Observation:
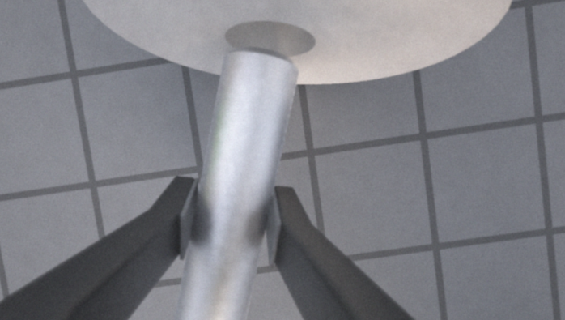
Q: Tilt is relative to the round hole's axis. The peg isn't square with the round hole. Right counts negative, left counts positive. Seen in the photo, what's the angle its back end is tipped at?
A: 6°

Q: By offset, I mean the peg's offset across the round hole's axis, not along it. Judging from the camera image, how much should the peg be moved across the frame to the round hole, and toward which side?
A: 1.5 mm toward the right

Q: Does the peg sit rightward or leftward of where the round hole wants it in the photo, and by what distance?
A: Leftward, 1.5 mm

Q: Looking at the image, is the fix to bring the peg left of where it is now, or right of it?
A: The fix is to bring it right.
